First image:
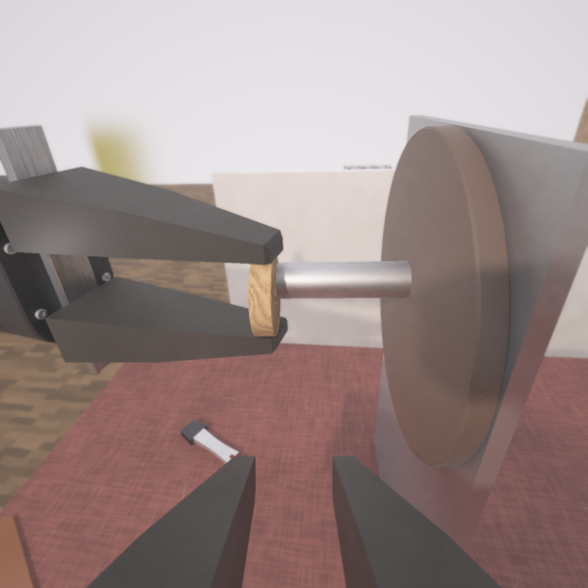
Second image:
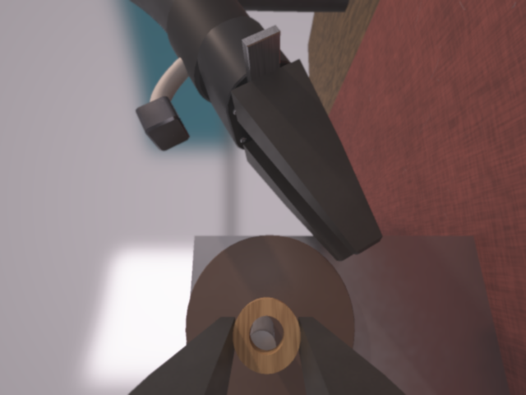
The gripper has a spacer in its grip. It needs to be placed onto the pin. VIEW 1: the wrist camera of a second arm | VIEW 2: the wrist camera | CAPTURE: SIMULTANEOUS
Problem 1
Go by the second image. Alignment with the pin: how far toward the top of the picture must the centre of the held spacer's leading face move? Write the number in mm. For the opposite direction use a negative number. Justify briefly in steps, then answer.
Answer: Leading end at (266, 331), pin at (261, 346)
Gap along the axis ≈ 0.2 mm
Pushed straight on, it lands at (266, 331)
Its miss has a component of 15.3 px toward the top of the picture
Scale that way ≈ 2.11 px/mm
Offset = 15.3 / 2.11 = 7.3 mm
So: -7.3
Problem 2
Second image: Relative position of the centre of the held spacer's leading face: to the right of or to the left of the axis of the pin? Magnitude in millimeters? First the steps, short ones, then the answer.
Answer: Leading end at (266, 331), pin at (261, 346)
Gap along the axis ≈ 0.2 mm
Pushed straight on, it lands at (266, 331)
Its miss has a component of 5.1 px right
Scale that way ≈ 1.89 px/mm
Offset = 5.1 / 1.89 = 2.7 mm
So: Right, 2.7 mm
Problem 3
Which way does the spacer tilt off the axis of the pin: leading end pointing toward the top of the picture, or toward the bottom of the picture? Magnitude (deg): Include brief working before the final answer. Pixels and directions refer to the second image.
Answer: Leading end at (266, 331)
10 mm back along its center line: (266, 335)
If it were straight, that would be at (266, 335)
The difference has a component of 0.0 px toward the top of the picture
At about 2.25 px/mm, that's 0.0 / 2.25 = 0.0 mm
Its rear end leans asin(0.0 / 10) = 0° that way
So: 0 deg
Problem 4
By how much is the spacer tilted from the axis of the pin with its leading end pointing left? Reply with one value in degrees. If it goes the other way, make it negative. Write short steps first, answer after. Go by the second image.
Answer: Leading end at (266, 331)
10 mm back along its center line: (266, 335)
If it were straight, that would be at (266, 335)
The difference has a component of 0.0 px left
At about 2.03 px/mm, that's 0.0 / 2.03 = 0.0 mm
Its rear end leans asin(0.0 / 10) = 0° that way
So: 0
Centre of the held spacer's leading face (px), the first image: (276, 294)
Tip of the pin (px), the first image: (278, 280)
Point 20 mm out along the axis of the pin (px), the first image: (231, 281)
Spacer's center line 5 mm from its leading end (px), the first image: (264, 294)
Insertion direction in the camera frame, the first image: [1.00, -0.01, -0.06]
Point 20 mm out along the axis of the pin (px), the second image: (260, 359)
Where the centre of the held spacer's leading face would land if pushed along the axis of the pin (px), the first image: (276, 294)
